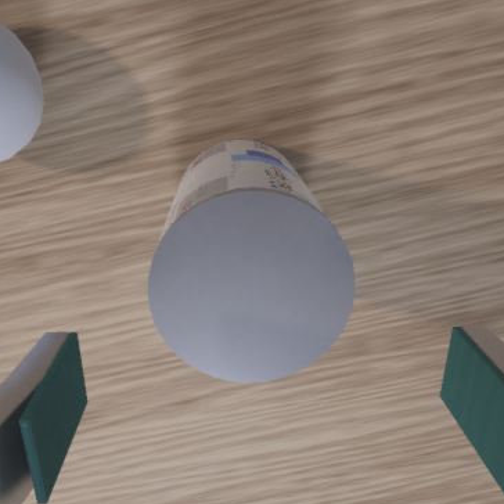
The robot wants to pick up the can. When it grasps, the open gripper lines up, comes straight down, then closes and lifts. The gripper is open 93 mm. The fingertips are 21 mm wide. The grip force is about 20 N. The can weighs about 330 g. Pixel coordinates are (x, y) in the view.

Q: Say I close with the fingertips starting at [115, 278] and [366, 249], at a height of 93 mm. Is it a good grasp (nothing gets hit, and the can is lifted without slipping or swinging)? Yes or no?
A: Yes
